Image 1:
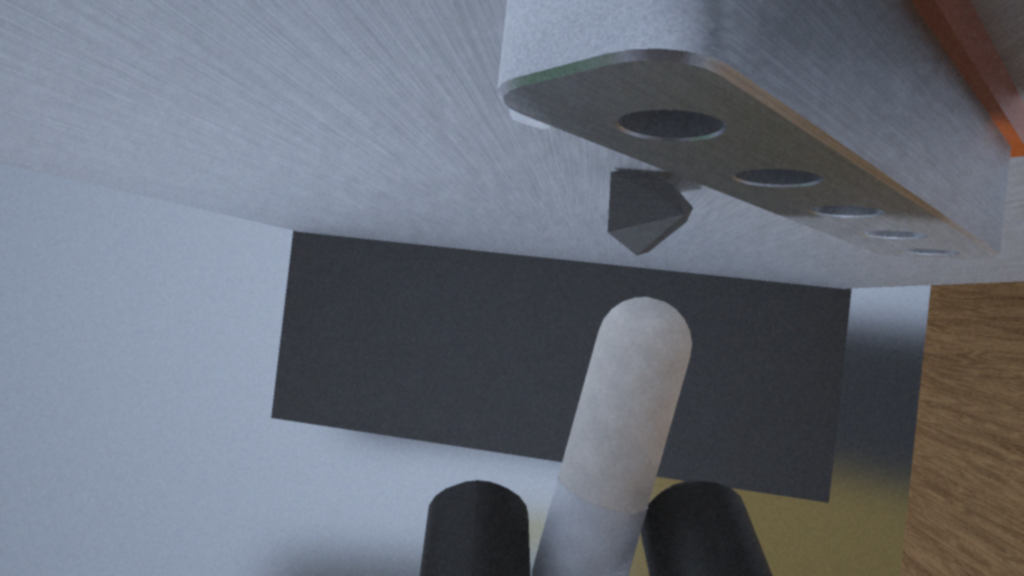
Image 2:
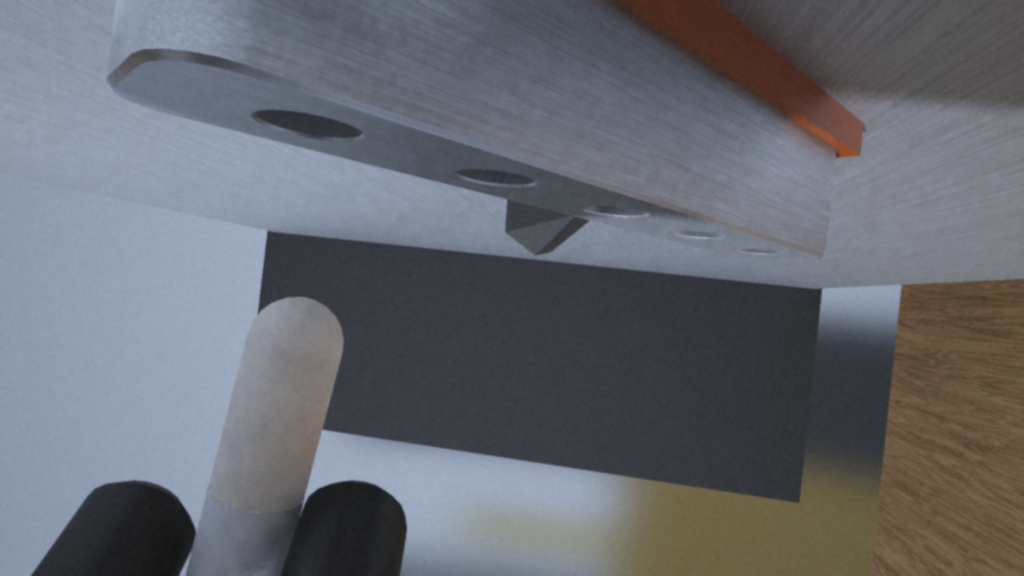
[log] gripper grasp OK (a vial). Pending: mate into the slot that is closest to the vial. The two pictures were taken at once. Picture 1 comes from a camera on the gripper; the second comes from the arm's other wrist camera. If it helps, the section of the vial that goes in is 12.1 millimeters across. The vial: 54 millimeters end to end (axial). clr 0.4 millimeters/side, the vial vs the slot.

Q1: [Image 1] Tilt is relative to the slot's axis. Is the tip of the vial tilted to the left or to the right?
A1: The tip is tilted to the right.
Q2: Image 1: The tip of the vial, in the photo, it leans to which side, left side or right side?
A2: right
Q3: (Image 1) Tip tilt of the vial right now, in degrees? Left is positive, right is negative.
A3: -9°
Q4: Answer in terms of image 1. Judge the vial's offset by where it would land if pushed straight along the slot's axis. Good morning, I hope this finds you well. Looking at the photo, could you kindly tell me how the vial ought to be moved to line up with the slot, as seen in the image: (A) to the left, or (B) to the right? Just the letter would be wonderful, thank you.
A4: A
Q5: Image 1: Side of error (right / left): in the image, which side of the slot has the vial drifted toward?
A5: Right
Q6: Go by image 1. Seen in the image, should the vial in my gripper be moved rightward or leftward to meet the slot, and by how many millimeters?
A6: Leftward, 1 mm
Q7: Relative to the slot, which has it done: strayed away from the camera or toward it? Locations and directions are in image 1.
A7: away
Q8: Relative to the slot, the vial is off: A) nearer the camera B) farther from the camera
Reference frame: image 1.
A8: B
